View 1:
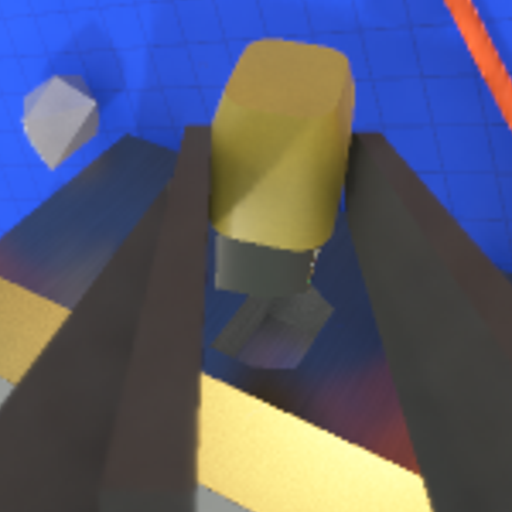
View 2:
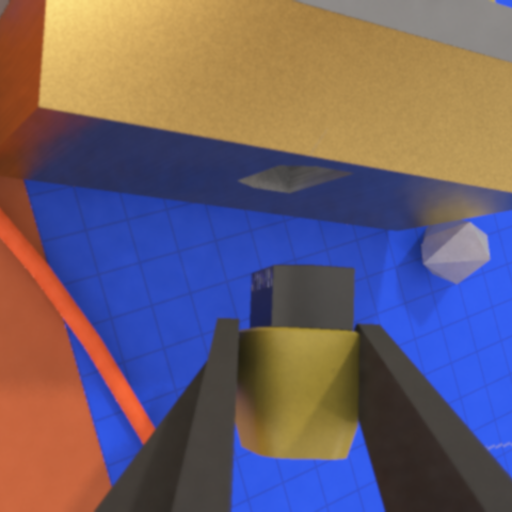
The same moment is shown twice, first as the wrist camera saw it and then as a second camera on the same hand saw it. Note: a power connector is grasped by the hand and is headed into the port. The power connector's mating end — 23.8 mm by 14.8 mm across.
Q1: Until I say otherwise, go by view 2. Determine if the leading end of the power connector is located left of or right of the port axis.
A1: right

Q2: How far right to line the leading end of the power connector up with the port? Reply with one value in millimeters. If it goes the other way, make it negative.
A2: -2.3

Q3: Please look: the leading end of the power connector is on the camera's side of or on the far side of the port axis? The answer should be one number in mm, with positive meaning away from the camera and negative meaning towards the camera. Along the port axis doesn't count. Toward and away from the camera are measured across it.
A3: -3.3

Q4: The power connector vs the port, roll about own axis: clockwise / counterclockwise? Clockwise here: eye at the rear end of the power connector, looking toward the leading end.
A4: counterclockwise
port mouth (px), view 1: (277, 321)
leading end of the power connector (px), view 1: (273, 252)
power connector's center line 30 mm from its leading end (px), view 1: (286, 105)
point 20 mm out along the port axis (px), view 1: (285, 237)
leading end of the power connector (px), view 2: (297, 270)
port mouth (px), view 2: (289, 178)
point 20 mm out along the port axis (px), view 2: (286, 274)
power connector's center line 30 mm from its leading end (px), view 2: (292, 423)
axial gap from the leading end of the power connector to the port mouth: 19.6 mm
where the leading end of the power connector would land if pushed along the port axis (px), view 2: (300, 175)
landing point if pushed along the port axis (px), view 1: (267, 334)

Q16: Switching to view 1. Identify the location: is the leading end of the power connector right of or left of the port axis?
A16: left

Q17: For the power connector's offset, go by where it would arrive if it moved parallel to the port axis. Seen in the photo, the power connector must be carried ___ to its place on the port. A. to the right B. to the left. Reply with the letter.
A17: A

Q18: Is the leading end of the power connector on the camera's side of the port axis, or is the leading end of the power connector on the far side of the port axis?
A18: camera's side

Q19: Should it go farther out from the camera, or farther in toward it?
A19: Farther out from the camera, 3.7 mm.
